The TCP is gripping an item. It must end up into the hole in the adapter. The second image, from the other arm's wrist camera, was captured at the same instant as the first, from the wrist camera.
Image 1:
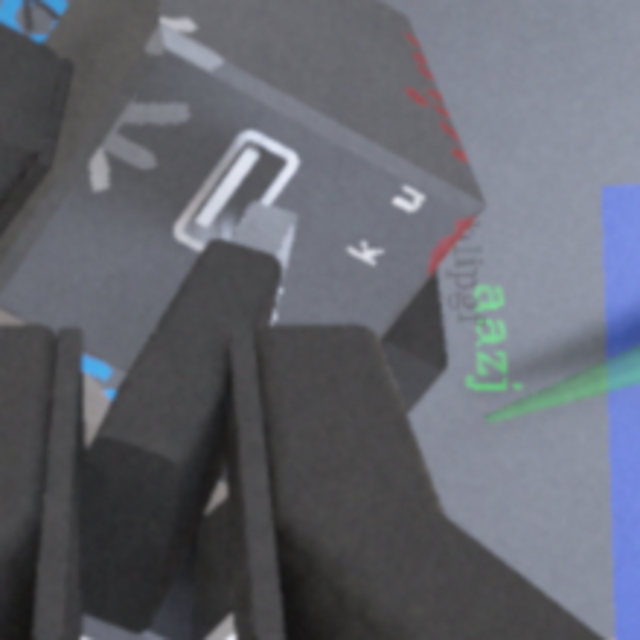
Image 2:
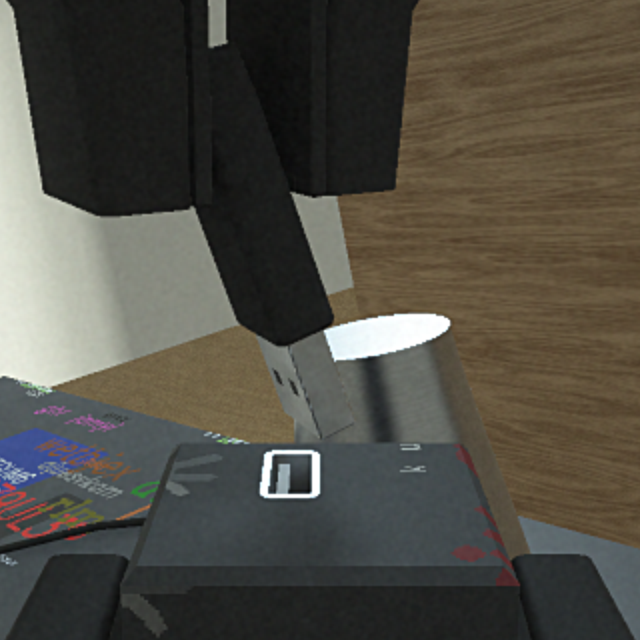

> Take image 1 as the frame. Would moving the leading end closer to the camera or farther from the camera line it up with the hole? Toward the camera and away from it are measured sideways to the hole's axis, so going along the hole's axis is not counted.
closer
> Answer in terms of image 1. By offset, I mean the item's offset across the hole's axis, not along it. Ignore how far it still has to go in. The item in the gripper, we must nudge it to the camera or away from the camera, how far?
To the camera, 3.1 mm.
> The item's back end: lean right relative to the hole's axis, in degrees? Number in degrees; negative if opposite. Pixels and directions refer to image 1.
-17
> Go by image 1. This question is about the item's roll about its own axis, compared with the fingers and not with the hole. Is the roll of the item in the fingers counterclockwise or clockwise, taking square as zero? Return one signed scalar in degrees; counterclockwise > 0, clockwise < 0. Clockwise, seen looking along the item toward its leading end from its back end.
-10
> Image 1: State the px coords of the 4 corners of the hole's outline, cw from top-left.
(248, 137), (291, 160), (222, 254), (180, 231)
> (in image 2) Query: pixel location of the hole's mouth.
(291, 473)
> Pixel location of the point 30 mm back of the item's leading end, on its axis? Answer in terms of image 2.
(230, 172)
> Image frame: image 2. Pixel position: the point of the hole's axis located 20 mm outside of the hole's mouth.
(290, 307)
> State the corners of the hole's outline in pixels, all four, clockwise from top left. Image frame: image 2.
(272, 454), (312, 454), (311, 494), (267, 494)
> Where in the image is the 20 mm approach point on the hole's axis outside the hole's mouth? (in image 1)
(250, 316)
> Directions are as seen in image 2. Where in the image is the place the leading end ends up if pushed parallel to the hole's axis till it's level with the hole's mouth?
(319, 477)
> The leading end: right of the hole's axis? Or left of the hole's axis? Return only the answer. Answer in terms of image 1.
right
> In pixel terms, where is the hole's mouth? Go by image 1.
(235, 196)
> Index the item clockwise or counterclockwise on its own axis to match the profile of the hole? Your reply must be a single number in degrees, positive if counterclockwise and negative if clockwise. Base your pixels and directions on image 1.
-22
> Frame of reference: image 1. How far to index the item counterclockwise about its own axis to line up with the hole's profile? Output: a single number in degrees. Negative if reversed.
-22
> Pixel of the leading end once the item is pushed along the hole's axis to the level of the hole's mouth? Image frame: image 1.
(256, 221)
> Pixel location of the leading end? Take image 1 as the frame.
(262, 262)
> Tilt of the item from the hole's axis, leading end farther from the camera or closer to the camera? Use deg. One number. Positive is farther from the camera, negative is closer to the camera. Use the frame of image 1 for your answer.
9
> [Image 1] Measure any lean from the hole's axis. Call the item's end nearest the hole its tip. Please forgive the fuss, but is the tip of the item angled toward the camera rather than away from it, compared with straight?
No
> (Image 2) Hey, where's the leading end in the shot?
(319, 418)
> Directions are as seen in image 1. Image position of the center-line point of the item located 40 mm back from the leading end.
(133, 511)
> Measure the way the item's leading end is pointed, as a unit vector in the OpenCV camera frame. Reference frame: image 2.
[0.32, 0.91, 0.27]
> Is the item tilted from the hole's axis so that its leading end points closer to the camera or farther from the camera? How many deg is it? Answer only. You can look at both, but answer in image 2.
farther, 4°
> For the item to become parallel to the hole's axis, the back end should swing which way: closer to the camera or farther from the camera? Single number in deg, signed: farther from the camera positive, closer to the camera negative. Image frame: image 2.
4
